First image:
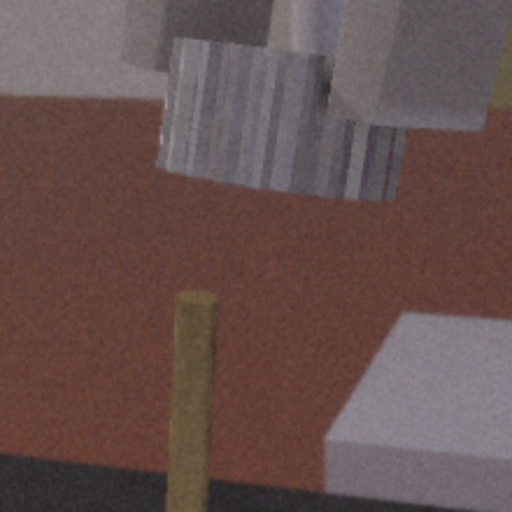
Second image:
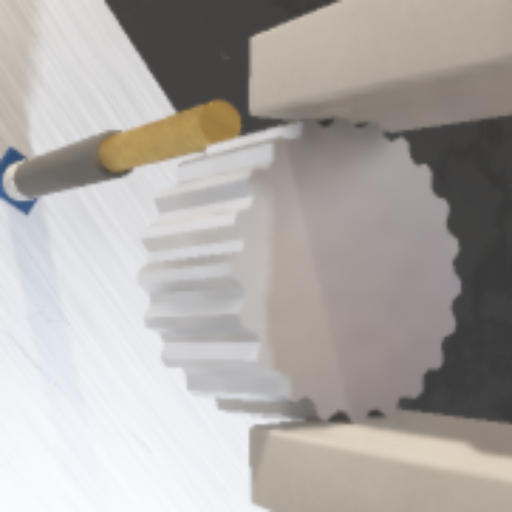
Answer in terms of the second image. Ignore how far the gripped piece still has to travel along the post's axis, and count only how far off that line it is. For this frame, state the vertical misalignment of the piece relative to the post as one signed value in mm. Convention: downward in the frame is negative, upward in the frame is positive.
-19 mm
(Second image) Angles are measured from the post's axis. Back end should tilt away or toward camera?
toward
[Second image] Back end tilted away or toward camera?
away
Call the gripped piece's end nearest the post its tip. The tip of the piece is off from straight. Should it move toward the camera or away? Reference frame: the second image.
away
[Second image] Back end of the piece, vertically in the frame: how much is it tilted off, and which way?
1.9°, up
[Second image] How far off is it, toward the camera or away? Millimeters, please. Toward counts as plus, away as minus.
+10 mm
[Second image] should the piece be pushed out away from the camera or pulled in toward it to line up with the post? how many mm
pushed out away from the camera, 10 mm
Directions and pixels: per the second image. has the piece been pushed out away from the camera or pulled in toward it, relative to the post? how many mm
pulled in toward the camera, 10 mm
